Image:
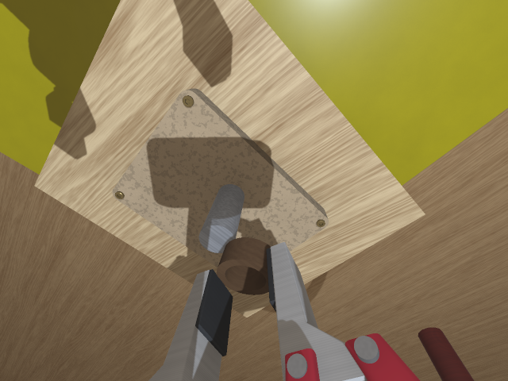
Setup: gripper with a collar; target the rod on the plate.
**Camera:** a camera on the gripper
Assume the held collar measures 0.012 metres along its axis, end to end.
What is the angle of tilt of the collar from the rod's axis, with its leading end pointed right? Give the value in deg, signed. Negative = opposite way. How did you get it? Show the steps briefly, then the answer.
Leading end at (250, 255)
10 mm back along its center line: (246, 274)
If it were straight, that would be at (248, 272)
The difference has a component of 1.9 px left
At about 2.28 px/mm, that's 1.9 / 2.28 = 0.8 mm
Its rear end leans asin(0.8 / 10) = 5° that way, so its leading end points right
Answer: 5

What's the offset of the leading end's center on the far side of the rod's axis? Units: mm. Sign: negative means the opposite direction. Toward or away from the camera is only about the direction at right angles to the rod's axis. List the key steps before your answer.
Leading end at (250, 255), rod at (216, 239)
Gap along the axis ≈ 4.7 mm
Pushed straight on, it lands at (251, 248)
Its miss has a component of 1.9 px away from the camera
Scale that way ≈ 1.54 px/mm
Offset = 1.9 / 1.54 = 1.2 mm
Answer: 1.2

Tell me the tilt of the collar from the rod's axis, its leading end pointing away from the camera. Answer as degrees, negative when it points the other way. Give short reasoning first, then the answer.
If it were straight, the collar would be seen about 45° from end-on
It's seen about 53° from end-on
Its rear end leans 53 - 45 = 8° away from the camera, so its leading end points toward the camera
Answer: -8

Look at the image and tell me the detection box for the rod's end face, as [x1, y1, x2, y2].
[198, 225, 234, 253]

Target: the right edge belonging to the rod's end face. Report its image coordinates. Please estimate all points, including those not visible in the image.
(234, 243)

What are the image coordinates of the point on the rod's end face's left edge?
(199, 236)

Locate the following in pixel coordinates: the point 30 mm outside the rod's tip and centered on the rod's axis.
(199, 294)

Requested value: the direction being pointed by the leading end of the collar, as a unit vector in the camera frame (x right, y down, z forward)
[0.18, -0.59, 0.79]
